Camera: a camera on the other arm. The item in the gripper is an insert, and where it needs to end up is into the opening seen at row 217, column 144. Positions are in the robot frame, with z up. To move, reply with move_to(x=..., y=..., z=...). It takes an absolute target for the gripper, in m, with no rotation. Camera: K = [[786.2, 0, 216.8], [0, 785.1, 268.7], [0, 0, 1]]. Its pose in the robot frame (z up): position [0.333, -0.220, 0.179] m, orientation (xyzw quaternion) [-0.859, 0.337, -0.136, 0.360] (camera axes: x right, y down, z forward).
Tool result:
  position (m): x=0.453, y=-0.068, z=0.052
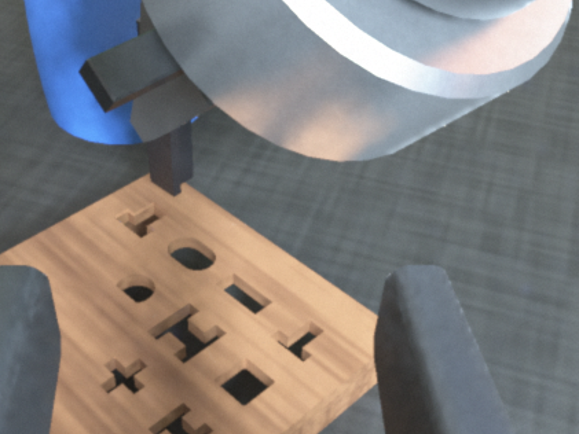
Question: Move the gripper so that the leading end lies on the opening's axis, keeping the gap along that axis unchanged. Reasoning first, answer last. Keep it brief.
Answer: Now at x=0.453, y=-0.068, z=0.052
Move by x=-0.013, y=0.000, z=0.000
x: 0.453 - 0.013 = 0.440
y: -0.068 + 0.000 = -0.068
z: 0.052 + 0.000 = 0.052
Final answer: move_to(x=0.440, y=-0.068, z=0.052)
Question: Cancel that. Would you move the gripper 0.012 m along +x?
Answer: move_to(x=0.465, y=-0.068, z=0.052)
